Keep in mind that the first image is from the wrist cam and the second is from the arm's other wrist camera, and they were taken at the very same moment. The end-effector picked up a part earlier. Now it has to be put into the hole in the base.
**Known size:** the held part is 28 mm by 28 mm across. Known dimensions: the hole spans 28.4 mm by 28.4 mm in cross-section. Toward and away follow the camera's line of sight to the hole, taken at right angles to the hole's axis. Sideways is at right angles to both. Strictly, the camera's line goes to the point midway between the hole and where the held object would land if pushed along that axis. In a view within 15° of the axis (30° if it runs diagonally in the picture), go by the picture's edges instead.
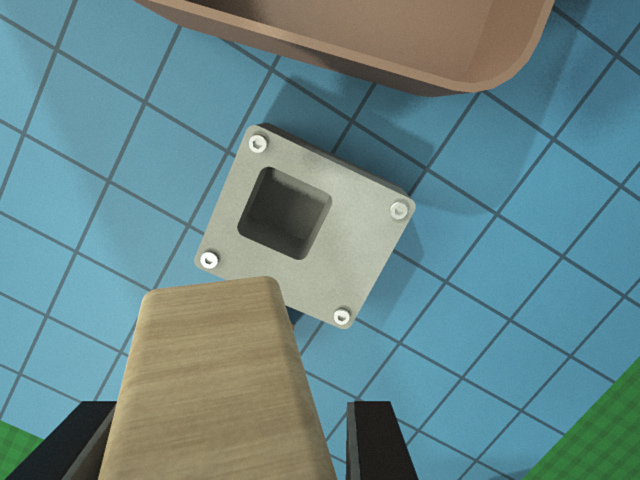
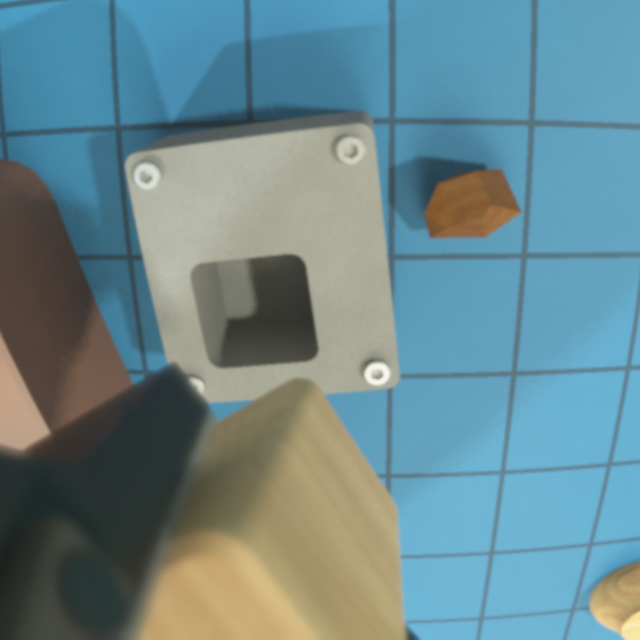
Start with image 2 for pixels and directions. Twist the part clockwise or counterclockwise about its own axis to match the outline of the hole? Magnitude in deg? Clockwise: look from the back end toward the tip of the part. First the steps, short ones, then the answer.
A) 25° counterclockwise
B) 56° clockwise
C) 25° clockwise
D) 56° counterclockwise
Across its tip, its midline runs from (235, 419) to (325, 550)
Matched to the hole, that would run from (269, 408) to (292, 559)
So it's rolled about 25° counterclockwise
So: C
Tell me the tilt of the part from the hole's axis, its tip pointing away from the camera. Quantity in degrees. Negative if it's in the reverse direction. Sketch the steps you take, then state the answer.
If it were straight, the part would be seen about 39° from end-on
It's seen about 23° from end-on
Its back end leans 39 - 23 = 16° closer to the camera, so its tip points farther from the camera
So: 16
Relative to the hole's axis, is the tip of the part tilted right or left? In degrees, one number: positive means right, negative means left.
6
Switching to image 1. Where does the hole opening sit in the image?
(284, 214)
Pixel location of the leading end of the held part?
(218, 333)
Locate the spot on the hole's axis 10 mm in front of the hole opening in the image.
(281, 222)
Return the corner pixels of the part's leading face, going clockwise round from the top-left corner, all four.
(147, 291), (273, 276), (277, 367), (166, 386)
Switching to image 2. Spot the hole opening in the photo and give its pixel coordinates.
(254, 313)
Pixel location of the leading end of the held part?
(281, 487)
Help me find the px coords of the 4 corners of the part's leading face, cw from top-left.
(170, 456), (306, 378), (395, 513), (259, 583)
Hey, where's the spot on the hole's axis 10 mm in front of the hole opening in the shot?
(248, 331)
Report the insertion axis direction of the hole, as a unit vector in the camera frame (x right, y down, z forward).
[0.00, -0.29, 0.96]
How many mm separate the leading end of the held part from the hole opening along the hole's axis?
64.3 mm
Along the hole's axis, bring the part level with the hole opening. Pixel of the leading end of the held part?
(310, 319)
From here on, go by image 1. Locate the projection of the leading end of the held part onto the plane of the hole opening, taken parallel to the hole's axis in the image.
(262, 243)
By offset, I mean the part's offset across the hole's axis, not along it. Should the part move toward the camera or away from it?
toward
